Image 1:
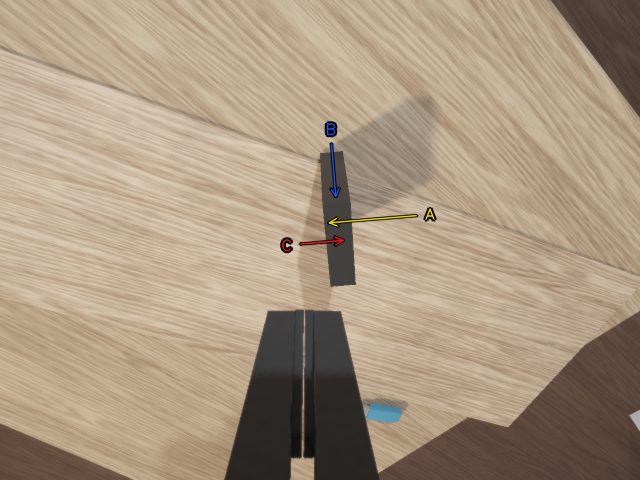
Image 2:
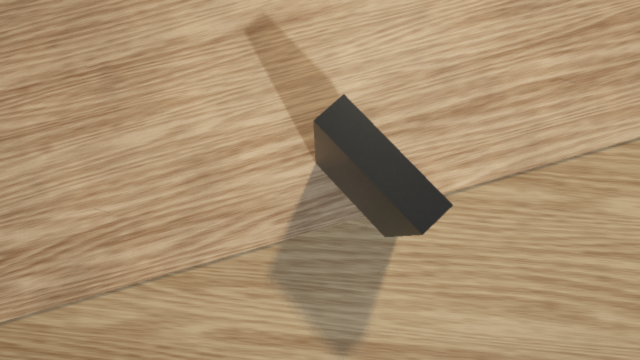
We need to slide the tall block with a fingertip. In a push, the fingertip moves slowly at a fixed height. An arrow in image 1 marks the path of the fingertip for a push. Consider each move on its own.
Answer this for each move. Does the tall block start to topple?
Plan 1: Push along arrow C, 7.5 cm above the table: Yes.
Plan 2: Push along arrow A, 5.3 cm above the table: Yes.
